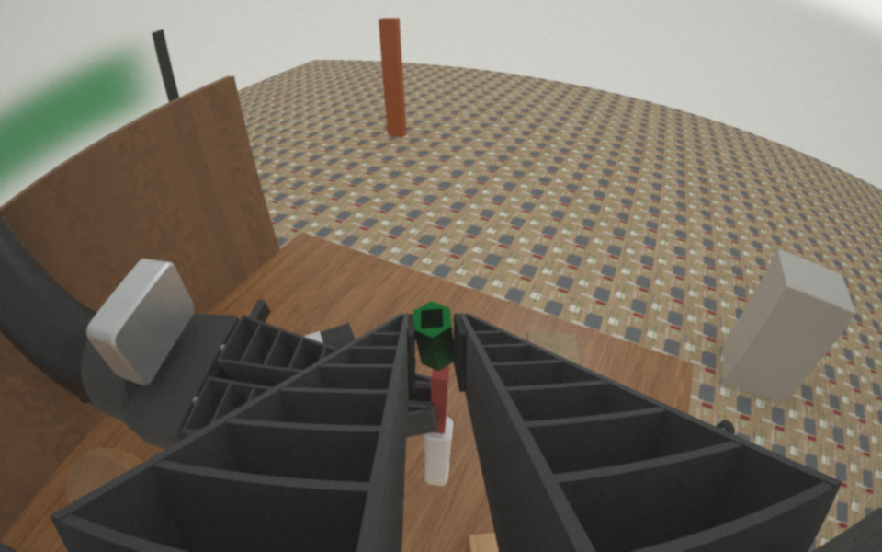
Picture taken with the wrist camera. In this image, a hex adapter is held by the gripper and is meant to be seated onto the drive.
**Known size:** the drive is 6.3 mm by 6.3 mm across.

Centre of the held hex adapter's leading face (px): [437, 354]
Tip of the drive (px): [440, 372]
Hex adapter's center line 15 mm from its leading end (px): [434, 332]
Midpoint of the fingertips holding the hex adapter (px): [434, 338]
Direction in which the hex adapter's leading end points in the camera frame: [0.07, 0.63, 0.78]
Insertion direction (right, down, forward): [-0.02, 0.74, 0.67]
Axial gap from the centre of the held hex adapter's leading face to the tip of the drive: 16.6 mm
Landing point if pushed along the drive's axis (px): [437, 381]
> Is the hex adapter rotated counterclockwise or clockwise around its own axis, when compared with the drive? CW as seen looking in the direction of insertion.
Counterclockwise
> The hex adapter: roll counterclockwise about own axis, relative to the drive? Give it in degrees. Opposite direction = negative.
9
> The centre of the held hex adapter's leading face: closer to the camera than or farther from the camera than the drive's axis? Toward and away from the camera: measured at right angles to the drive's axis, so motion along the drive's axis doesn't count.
Closer
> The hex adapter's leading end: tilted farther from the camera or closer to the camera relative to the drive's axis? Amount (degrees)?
9 degrees farther
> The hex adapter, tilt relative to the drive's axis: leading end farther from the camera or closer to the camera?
Farther
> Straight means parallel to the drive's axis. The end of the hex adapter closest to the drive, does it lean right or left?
It leans right.
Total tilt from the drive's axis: 10 degrees
